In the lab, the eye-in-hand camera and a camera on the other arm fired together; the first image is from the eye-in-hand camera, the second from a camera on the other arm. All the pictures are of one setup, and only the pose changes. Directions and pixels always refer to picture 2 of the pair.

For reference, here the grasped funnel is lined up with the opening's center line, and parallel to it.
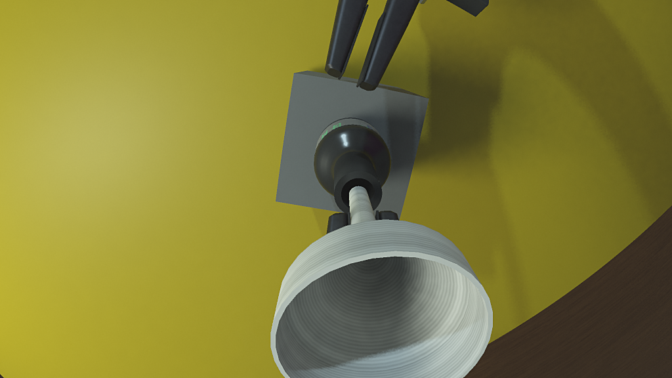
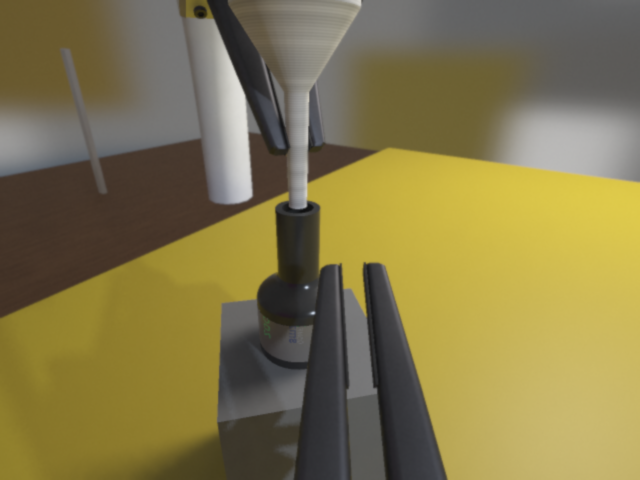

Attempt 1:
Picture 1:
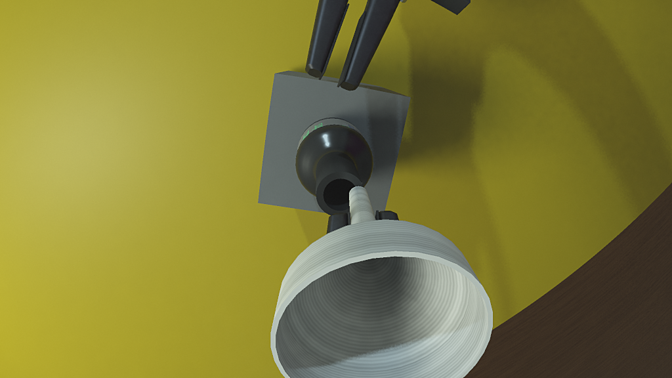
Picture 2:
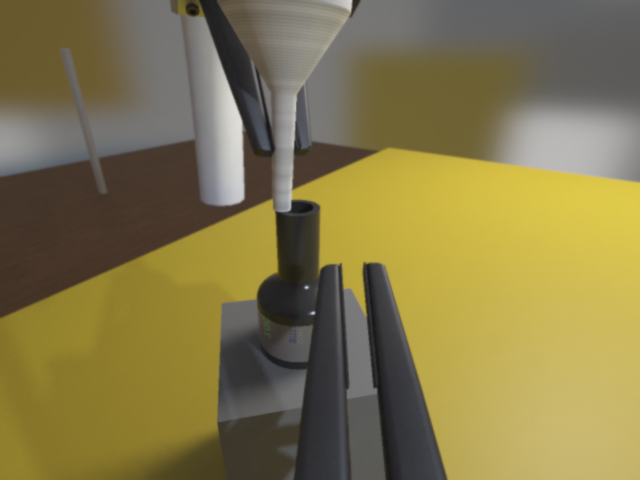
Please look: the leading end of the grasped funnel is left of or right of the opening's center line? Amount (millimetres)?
Left, 5.5 mm

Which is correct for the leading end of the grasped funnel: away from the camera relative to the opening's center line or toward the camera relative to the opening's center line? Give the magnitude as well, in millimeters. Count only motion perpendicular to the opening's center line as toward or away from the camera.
Toward, 1.8 mm

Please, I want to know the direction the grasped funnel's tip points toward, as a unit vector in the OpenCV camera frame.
[-0.06, 0.90, 0.43]

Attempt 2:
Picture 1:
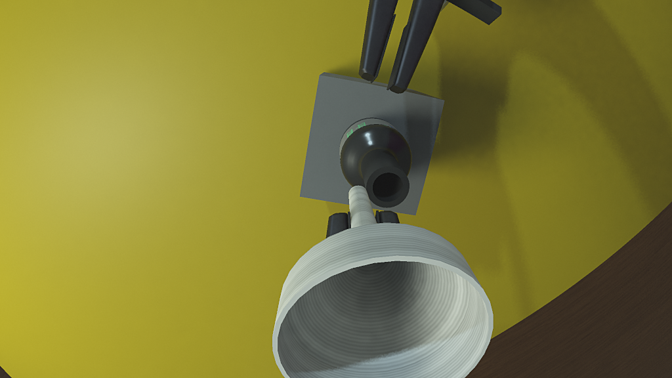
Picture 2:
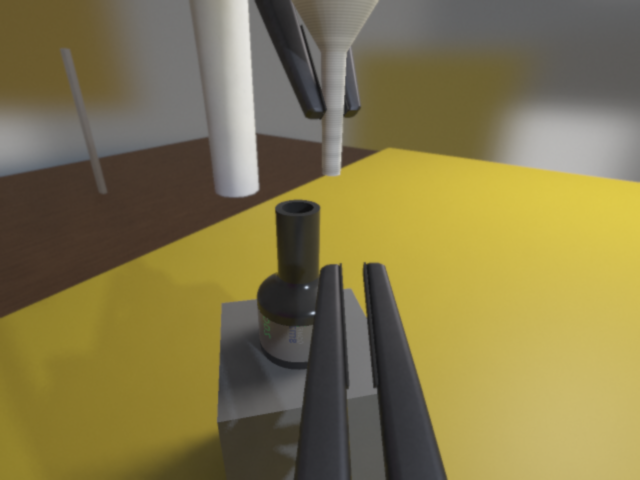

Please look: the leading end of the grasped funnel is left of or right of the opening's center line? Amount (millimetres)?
Right, 11.4 mm

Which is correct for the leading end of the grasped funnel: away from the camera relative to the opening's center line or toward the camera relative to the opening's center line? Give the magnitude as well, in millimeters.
Away, 2.8 mm

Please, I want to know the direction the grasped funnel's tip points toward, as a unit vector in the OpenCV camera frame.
[-0.01, 0.90, 0.44]

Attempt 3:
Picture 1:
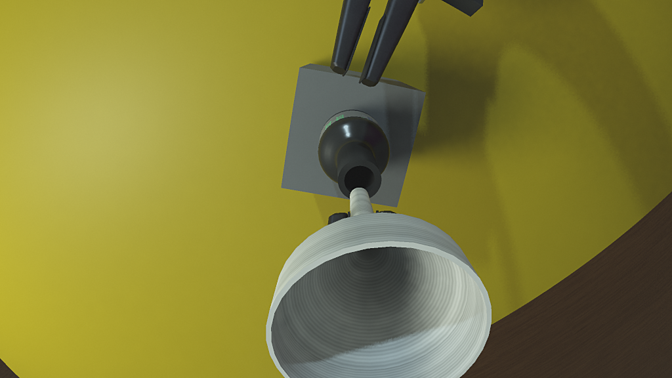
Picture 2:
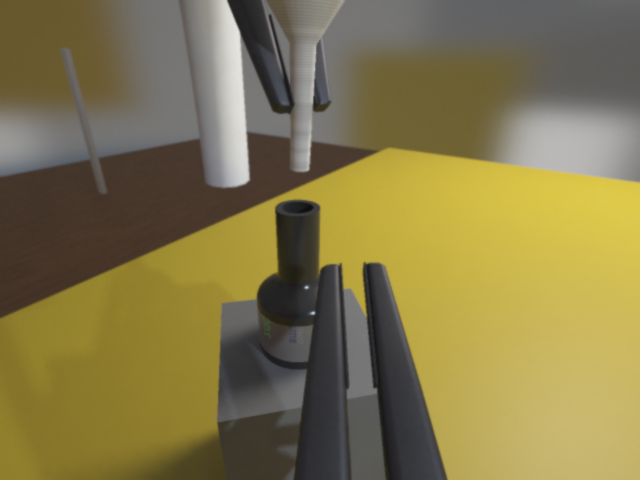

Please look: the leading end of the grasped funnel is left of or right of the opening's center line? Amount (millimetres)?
Right, 0.8 mm

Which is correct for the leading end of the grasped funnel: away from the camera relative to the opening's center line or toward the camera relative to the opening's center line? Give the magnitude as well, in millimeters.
Away, 0.9 mm

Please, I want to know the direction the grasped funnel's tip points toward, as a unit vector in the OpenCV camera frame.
[-0.05, 0.87, 0.49]

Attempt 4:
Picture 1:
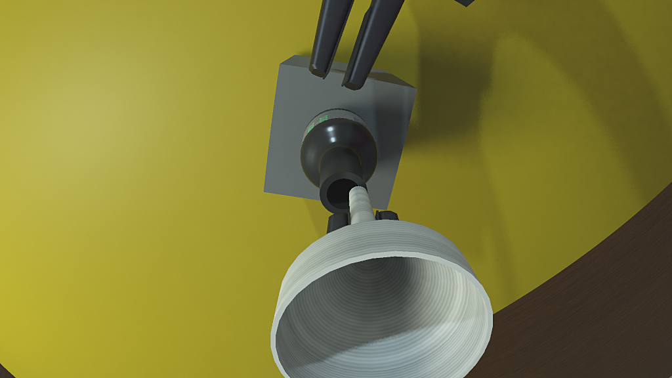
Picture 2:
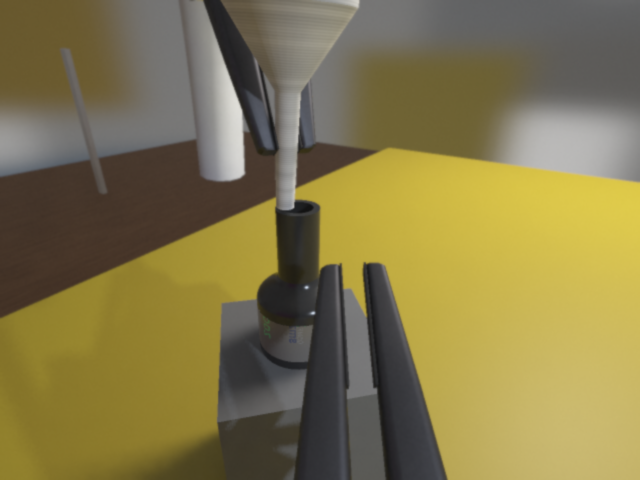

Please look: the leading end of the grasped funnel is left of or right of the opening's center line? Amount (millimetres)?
Left, 4.4 mm

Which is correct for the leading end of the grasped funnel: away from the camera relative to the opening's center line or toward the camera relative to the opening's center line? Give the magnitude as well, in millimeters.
Toward, 1.7 mm

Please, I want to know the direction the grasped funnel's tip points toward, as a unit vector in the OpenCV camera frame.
[-0.07, 0.86, 0.50]

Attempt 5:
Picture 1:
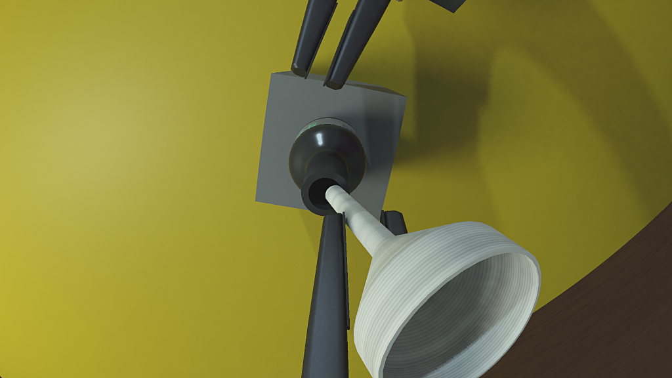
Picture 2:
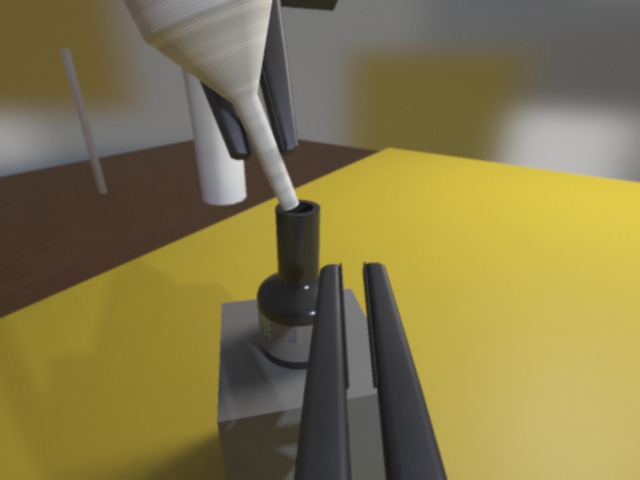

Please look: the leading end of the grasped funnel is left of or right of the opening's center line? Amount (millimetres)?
Left, 2.6 mm

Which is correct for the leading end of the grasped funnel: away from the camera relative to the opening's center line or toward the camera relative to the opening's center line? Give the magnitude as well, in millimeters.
Toward, 1.3 mm

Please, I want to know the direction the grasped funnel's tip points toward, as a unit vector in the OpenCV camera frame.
[0.32, 0.80, 0.51]
